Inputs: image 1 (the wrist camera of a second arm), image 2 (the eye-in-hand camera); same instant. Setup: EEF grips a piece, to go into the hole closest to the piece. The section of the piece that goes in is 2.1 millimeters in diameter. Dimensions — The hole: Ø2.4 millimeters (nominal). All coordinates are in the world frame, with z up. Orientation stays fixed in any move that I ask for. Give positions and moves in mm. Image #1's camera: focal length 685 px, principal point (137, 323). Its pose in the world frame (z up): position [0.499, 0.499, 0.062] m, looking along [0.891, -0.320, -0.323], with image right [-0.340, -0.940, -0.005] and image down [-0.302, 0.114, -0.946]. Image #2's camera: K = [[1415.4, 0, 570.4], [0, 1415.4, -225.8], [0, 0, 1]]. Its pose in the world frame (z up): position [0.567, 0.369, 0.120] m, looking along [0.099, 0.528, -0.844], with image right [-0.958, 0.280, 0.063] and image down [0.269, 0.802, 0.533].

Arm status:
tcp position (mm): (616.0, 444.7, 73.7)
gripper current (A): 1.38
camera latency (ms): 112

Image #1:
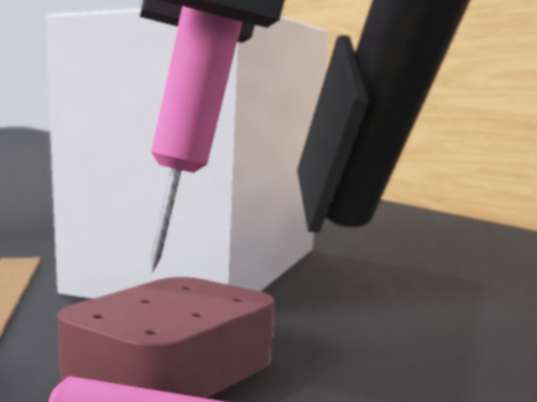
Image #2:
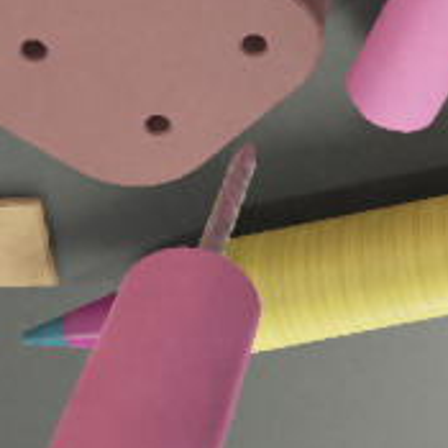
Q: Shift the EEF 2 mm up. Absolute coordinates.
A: (616.0, 444.7, 75.7)

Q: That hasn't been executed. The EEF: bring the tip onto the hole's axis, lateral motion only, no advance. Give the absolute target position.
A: (617.3, 444.3, 73.7)

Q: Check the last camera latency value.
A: 112 ms
